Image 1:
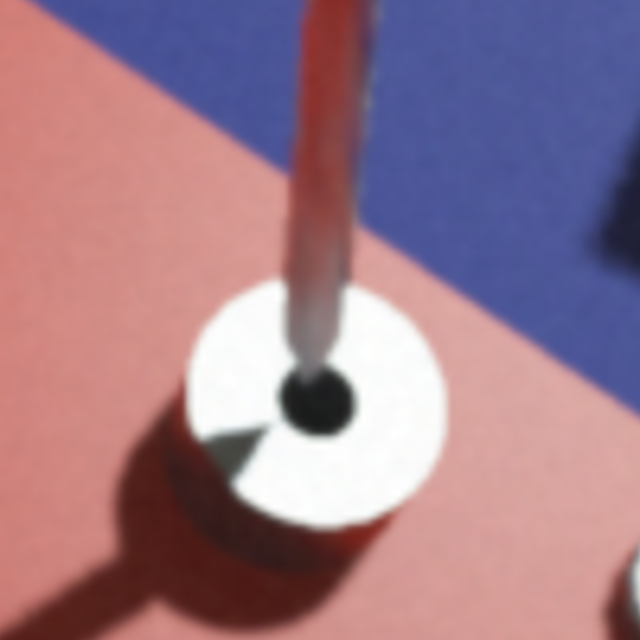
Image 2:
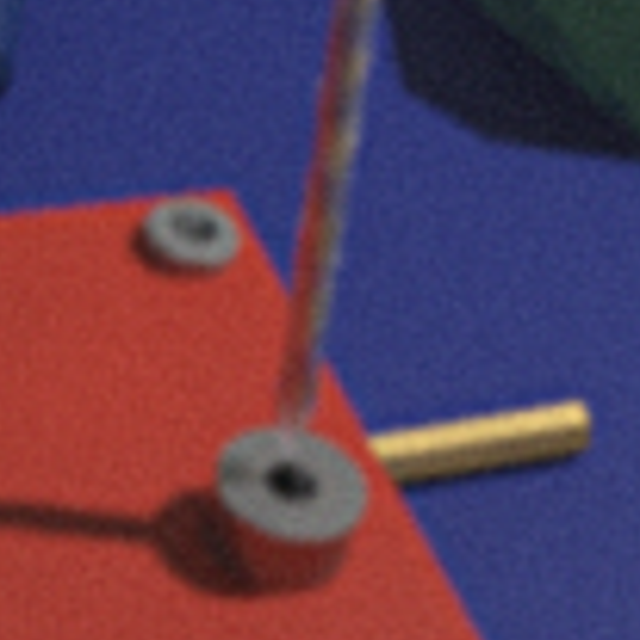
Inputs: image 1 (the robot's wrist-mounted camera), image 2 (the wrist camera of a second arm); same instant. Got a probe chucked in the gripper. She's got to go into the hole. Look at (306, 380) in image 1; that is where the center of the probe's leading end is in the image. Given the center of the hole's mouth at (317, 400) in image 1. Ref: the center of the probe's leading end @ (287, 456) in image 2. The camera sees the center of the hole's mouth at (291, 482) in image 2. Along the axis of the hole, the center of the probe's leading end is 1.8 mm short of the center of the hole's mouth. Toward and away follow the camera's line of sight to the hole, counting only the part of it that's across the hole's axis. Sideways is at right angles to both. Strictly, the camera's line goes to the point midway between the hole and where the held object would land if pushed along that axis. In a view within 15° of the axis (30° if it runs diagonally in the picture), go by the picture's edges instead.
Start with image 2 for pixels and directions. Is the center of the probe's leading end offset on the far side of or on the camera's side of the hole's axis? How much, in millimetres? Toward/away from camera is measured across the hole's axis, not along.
0.3 mm to the far side
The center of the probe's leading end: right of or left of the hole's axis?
left
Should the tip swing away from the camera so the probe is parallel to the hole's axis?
yes
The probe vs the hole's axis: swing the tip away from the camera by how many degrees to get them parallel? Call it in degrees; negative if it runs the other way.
8
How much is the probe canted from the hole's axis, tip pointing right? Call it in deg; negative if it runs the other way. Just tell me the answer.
8
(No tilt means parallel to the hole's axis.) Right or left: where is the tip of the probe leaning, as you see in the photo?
right
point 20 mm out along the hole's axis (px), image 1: (453, 170)
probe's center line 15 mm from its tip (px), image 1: (326, 176)
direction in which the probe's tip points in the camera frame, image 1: [0.03, 0.32, 0.95]
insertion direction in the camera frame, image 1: [-0.16, 0.24, 0.96]
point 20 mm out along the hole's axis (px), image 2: (368, 259)
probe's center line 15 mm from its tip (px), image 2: (316, 262)
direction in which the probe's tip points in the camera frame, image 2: [-0.03, 0.80, 0.60]
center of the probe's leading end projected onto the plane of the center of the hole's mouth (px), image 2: (281, 475)
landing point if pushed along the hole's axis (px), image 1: (296, 399)
